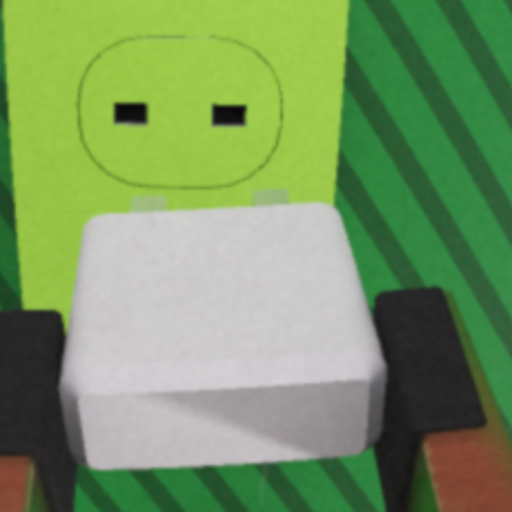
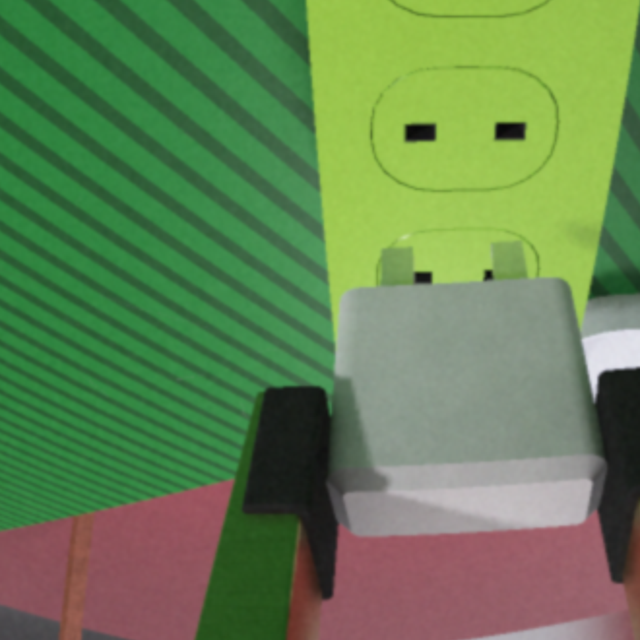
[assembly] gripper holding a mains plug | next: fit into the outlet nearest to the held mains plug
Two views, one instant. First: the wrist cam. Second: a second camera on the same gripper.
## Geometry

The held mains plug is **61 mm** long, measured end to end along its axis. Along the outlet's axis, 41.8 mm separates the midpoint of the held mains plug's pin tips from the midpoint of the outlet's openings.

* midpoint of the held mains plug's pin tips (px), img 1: x=209, y=201
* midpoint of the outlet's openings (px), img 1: x=179, y=114
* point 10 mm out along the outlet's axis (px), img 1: x=178, y=132
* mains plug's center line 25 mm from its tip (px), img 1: x=214, y=276
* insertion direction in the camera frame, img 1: [0.03, -0.34, 0.94]
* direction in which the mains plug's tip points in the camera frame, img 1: [0.00, -0.37, 0.93]
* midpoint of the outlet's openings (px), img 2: x=465, y=131
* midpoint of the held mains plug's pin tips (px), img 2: x=452, y=250
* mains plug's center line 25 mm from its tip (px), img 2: x=458, y=341
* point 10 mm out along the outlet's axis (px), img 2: x=469, y=156
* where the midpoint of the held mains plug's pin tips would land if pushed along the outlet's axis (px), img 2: x=439, y=132
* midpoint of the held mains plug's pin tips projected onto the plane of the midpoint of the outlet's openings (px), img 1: x=208, y=114

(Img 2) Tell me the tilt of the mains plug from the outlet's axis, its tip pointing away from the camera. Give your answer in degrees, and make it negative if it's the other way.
1.8

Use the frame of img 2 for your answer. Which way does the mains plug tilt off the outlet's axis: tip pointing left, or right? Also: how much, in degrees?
1.5° right

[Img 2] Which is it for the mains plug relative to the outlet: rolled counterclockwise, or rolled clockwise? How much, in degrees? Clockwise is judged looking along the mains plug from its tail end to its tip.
3.6° counterclockwise

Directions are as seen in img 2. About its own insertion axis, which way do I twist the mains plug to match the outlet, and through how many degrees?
Clockwise, through 3.6 degrees.

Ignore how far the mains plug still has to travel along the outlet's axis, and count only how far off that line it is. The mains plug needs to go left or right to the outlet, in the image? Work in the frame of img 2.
Right

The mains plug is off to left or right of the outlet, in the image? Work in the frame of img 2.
Left
